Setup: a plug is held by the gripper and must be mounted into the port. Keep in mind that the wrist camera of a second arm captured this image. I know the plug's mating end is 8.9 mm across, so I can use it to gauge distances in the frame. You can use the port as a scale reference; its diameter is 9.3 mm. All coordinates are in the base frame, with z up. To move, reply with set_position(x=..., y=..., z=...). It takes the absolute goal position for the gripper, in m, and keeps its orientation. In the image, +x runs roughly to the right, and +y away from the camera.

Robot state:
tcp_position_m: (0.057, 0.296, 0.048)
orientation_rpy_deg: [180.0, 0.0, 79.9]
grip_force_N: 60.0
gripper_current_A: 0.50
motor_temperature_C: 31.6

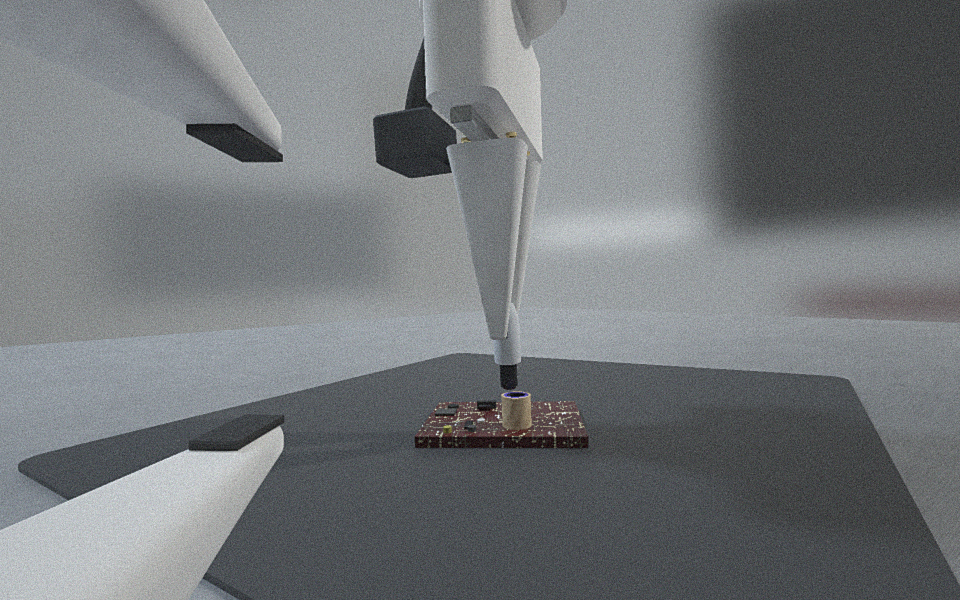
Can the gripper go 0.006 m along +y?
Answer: set_position(x=0.057, y=0.302, z=0.048)
